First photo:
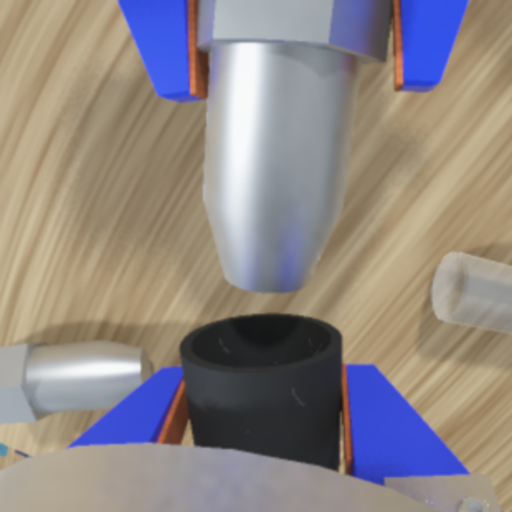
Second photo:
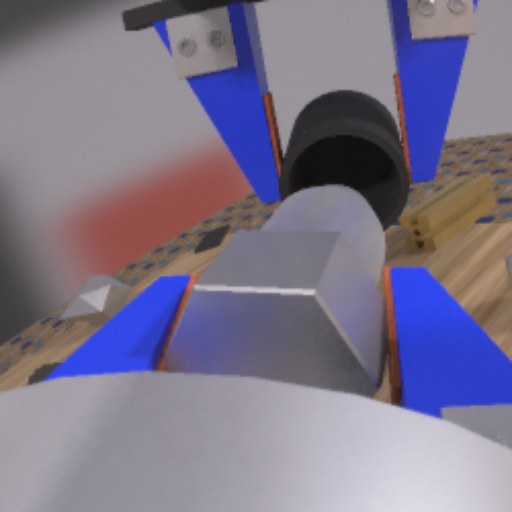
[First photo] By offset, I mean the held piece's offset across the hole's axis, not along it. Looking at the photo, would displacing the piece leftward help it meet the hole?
Yes
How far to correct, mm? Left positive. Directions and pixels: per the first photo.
2.1 mm
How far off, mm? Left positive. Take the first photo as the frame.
-2.1 mm
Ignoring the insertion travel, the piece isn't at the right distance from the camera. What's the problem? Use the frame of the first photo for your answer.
It's too far from the camera.
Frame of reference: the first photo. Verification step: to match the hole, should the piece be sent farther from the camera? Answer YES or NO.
NO
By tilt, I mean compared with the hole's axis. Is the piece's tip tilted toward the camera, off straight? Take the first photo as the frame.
No.
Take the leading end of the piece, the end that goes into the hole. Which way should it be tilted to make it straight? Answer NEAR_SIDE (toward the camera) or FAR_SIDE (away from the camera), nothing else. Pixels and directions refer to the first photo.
NEAR_SIDE
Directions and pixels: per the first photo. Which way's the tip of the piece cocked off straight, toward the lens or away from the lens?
Away
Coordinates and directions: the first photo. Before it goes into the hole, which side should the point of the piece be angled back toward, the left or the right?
It should be angled back toward the right.
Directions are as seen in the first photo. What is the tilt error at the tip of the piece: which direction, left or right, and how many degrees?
Left, 6°
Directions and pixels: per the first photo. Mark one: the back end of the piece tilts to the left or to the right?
right
